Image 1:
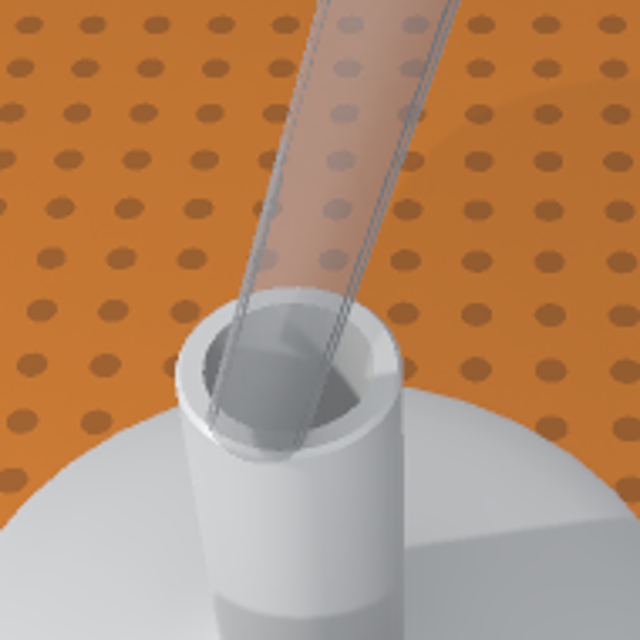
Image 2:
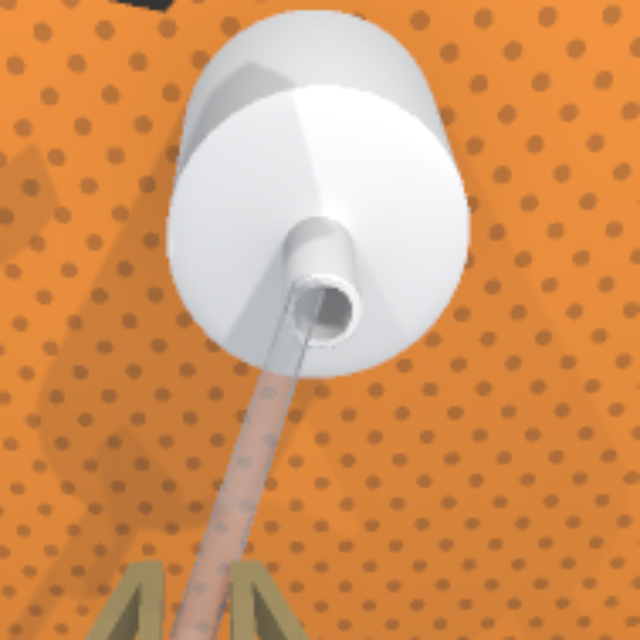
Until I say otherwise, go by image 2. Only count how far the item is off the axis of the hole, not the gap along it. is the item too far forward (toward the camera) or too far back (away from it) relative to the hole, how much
too far forward, 5.4 mm

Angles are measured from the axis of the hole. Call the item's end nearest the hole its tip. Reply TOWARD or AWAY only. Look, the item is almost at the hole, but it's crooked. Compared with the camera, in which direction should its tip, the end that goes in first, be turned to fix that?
AWAY

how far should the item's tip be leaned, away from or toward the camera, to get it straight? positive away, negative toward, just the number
+10°

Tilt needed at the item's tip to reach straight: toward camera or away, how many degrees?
Away, 10°

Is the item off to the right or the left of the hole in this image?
The left

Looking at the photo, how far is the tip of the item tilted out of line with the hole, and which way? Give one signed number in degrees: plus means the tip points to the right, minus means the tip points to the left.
13°

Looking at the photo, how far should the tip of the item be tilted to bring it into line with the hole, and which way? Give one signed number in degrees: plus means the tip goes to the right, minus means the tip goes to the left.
-13°

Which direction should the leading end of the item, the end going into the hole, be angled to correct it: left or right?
left
